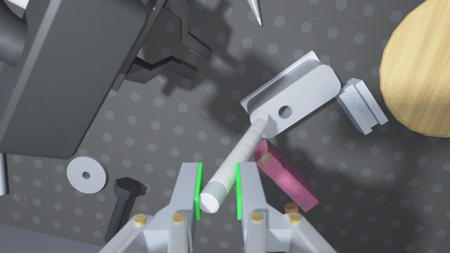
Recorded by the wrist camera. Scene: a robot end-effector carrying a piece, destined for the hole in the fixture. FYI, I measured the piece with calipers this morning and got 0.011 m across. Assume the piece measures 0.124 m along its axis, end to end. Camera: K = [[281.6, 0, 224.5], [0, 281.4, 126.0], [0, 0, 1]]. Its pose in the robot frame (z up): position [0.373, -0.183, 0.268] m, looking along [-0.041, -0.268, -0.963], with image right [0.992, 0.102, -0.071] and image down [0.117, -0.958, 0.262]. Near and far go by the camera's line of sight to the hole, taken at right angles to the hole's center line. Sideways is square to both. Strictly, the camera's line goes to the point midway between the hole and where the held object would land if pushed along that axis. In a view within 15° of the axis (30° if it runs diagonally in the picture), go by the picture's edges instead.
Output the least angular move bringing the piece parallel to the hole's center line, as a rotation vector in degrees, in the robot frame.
[-4, 21, 3]
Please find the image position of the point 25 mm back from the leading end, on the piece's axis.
(260, 125)
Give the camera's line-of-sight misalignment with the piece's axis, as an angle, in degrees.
23
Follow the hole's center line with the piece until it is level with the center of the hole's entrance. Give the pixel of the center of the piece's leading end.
(268, 113)
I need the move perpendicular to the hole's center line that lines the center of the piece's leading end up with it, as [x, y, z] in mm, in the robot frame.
[14.4, 2.5, -1.1]
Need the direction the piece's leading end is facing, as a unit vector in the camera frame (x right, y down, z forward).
[0.36, -0.37, 0.86]
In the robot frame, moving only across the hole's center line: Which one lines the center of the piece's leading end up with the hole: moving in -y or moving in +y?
+y
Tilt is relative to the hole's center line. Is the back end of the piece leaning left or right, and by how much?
Left, 19°
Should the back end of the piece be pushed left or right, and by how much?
Right, 19°
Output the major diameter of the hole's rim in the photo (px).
14
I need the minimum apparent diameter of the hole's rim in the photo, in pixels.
13
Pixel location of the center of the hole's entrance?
(285, 112)
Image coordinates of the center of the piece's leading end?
(268, 114)
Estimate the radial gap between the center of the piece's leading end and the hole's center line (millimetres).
14.7
